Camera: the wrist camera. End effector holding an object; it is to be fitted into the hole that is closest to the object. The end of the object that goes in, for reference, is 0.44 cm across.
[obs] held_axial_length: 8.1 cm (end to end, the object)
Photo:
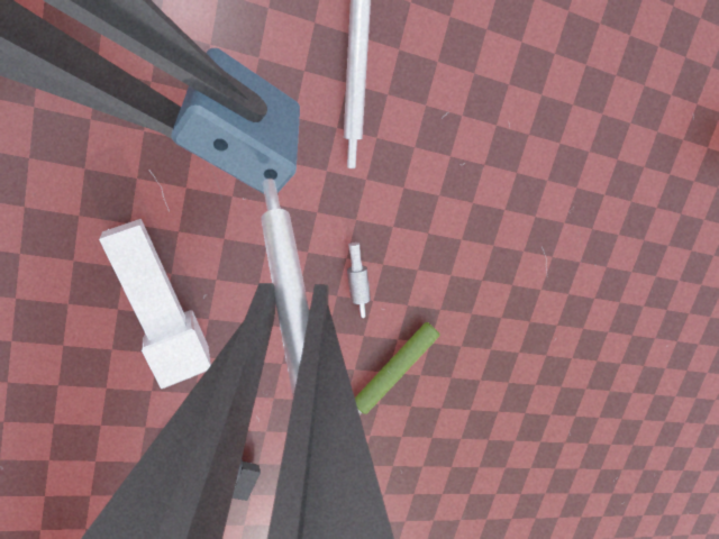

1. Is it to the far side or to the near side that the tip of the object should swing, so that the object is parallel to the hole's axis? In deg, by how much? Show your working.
If it were straight, the object would be seen about 37° from end-on
It's seen about 52° from end-on
Its back end leans 52 - 37 = 15° to the far side, so its tip points to the near side
So: Far side, 15°

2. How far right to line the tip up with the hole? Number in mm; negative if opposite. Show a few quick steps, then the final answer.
Tip at [268, 182], hole at [270, 174]
Gap along the axis ≈ 6.7 mm
Pushed straight in, it lands at [270, 171]
Its miss has a component of 0.9 px left
Scale that way ≈ 2.87 px/mm
Offset = 0.9 / 2.87 = 0.3 mm
So: 0.3

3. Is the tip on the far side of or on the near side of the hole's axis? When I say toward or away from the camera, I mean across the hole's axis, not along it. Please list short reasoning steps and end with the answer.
Tip at [268, 182], hole at [270, 174]
Gap along the axis ≈ 6.7 mm
Pushed straight in, it lands at [270, 171]
Its miss has a component of 3.3 px to the near side
Scale that way ≈ 2.31 px/mm
Offset = 3.3 / 2.31 = 1.4 mm
So: Near side

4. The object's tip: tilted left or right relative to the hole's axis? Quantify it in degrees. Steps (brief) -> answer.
Tip at [268, 182]
50 mm back along its center line: [293, 312]
If it were straight, that would be at [255, 289]
The difference has a component of 41.4 px right
At about 3.45 px/mm, that's 41.4 / 3.45 = 12.0 mm
Its back end leans asin(12.0 / 50) = 14° that way, so its tip points left
So: Left, 14°

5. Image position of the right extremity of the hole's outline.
[277, 175]

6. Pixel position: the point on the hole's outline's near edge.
[271, 168]

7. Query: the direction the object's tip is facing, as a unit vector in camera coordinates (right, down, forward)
[-0.23, -0.86, 0.46]

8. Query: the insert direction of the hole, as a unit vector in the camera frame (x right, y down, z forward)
[-0.04, -0.71, 0.70]
